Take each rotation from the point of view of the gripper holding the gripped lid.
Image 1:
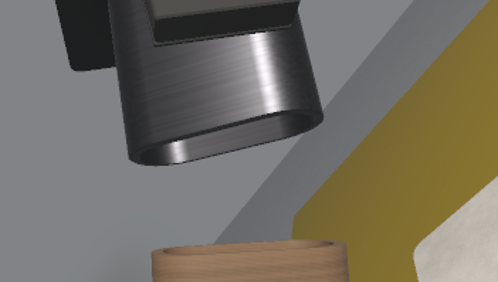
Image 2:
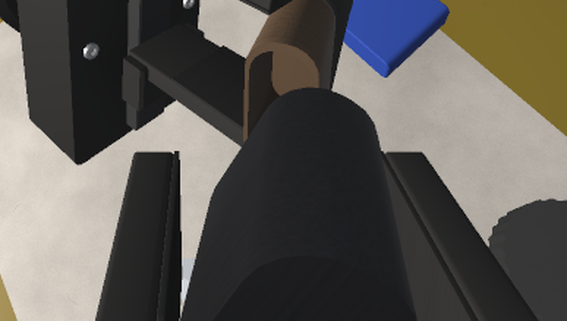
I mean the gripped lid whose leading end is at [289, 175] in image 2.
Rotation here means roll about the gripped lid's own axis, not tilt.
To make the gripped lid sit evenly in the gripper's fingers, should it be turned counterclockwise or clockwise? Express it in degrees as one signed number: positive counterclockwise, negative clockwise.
27
